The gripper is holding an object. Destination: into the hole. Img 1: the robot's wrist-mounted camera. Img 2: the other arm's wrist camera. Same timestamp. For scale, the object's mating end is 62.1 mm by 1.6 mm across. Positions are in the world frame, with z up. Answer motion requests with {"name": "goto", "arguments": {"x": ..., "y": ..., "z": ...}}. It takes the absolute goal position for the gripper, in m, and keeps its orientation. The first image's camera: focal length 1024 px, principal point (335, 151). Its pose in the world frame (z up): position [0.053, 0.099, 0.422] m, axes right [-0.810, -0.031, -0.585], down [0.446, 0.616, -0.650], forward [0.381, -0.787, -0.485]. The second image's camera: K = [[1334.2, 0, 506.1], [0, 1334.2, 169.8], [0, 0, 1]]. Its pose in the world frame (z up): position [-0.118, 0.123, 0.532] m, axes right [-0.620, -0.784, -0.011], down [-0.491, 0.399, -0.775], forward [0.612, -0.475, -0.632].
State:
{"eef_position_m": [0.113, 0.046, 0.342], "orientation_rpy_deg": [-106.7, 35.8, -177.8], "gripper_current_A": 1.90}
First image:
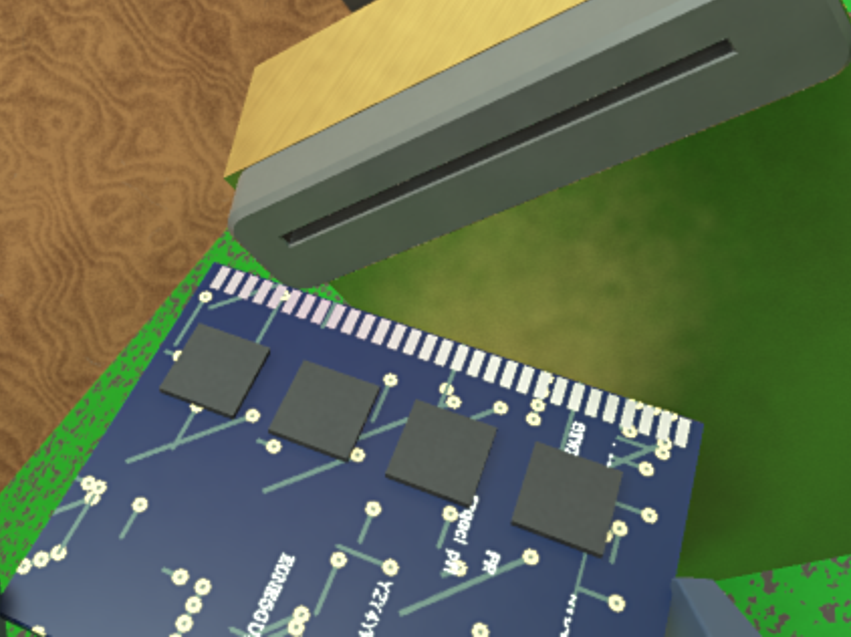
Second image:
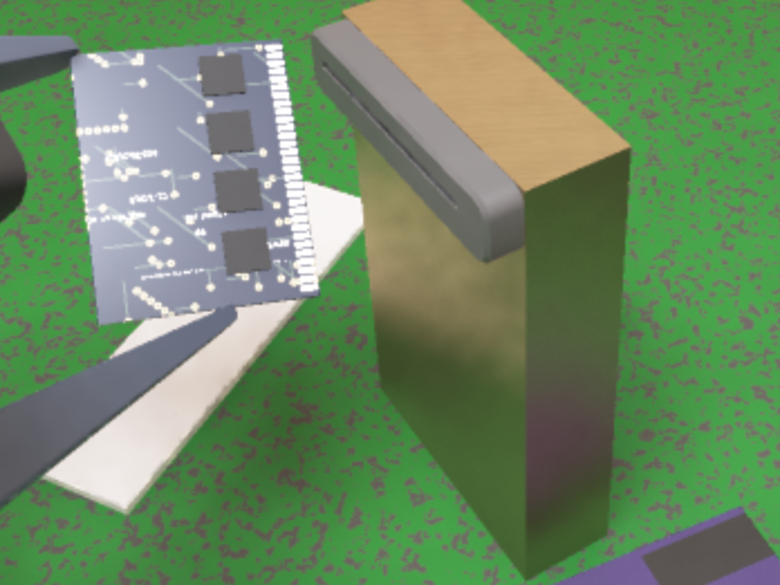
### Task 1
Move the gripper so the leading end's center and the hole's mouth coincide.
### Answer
{"name": "goto", "arguments": {"x": 0.099, "y": 0.031, "z": 0.353}}
